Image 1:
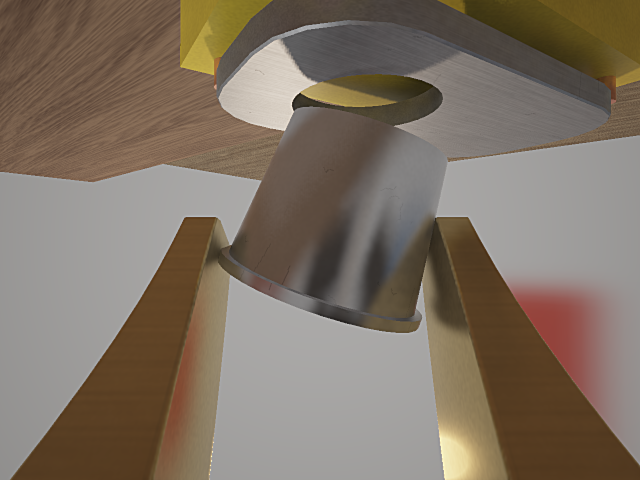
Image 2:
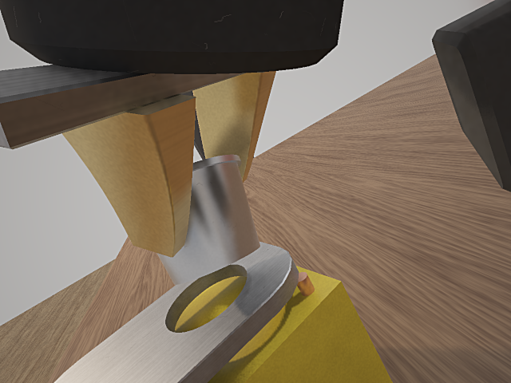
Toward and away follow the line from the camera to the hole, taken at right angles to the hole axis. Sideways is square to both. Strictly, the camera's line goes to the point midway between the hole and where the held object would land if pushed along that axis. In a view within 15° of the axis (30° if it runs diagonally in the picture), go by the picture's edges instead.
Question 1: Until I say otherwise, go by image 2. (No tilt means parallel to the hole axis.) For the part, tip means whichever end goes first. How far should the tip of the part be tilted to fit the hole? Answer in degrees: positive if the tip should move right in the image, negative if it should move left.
+11°
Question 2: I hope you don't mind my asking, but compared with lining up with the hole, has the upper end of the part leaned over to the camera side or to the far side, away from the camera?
Far side
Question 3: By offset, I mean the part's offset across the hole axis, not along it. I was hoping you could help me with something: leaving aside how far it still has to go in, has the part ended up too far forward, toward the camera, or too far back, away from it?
forward
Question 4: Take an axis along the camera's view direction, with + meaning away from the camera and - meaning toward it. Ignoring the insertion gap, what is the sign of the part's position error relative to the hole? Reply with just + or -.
-
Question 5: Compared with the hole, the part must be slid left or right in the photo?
Left
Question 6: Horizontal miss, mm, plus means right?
9.1 mm
